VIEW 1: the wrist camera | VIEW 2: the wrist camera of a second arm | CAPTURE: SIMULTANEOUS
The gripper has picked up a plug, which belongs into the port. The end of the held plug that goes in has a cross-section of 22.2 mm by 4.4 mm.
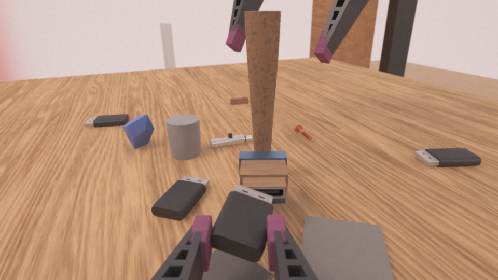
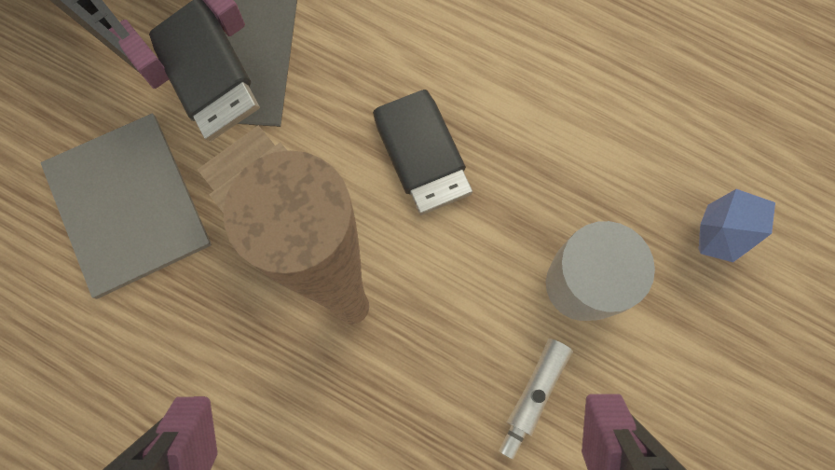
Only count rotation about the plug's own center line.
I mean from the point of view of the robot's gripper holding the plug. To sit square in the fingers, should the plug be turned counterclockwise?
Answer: yes
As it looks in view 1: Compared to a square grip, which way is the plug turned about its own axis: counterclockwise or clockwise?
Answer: clockwise
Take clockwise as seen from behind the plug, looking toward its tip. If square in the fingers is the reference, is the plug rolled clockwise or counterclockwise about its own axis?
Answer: clockwise
